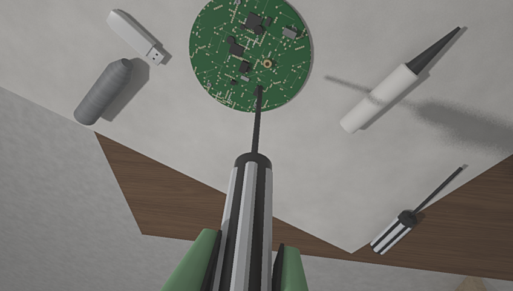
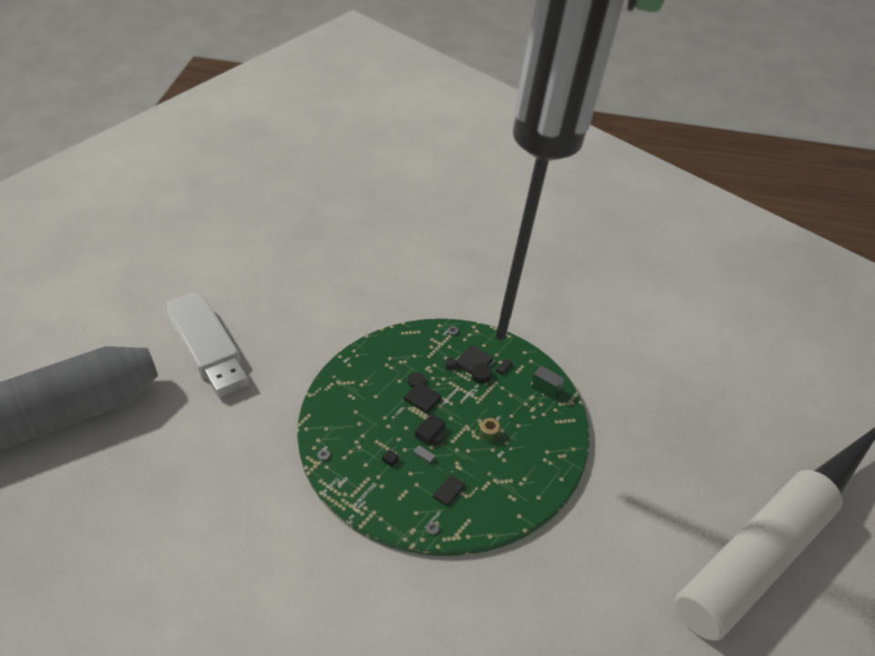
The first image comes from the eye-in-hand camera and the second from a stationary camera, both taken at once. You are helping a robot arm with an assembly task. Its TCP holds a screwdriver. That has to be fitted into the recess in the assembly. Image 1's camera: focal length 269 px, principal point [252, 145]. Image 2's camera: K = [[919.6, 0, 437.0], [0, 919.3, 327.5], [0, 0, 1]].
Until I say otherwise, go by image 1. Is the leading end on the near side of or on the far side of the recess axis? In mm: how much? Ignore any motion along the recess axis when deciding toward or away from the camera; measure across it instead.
1 mm to the near side
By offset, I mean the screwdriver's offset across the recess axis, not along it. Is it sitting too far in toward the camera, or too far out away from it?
Too far in toward the camera
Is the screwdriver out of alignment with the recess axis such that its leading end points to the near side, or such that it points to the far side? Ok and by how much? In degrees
1° to the near side
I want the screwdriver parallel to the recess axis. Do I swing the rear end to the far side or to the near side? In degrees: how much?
1° to the near side
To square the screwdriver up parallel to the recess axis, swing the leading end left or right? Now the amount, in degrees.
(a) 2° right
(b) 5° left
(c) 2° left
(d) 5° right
d
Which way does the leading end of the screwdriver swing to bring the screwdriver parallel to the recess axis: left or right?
Right
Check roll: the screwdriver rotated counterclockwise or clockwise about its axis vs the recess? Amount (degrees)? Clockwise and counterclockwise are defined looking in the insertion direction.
Unclear from this view: probably between 7° clockwise and 22° counterclockwise. I'd look again from closer, or from another side.
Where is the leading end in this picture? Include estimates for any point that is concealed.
[260, 86]
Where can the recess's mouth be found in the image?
[267, 64]
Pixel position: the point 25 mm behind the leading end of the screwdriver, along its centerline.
[258, 106]
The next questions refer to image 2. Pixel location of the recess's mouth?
[490, 425]
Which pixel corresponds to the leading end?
[500, 336]
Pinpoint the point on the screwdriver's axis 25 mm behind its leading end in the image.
[513, 281]
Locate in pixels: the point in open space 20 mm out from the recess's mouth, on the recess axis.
[494, 387]
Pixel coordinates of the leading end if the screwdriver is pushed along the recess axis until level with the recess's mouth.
[491, 424]
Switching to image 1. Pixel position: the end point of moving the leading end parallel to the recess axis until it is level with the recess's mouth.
[267, 63]
